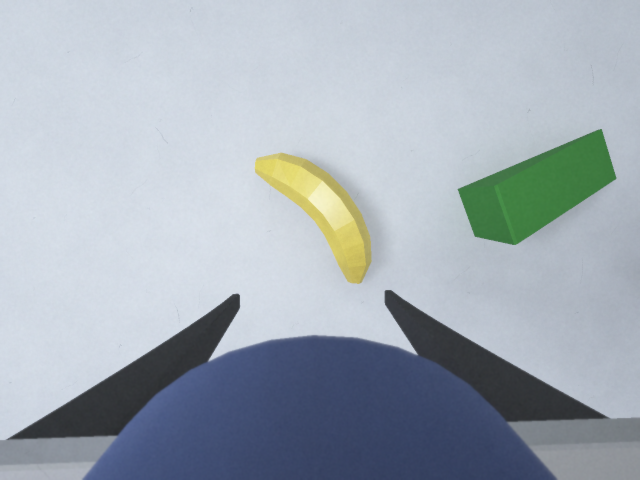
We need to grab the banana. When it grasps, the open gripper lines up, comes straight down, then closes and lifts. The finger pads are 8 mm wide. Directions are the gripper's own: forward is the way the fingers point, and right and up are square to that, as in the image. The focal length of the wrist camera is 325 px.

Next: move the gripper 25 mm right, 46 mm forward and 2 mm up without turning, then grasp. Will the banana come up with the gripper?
No.
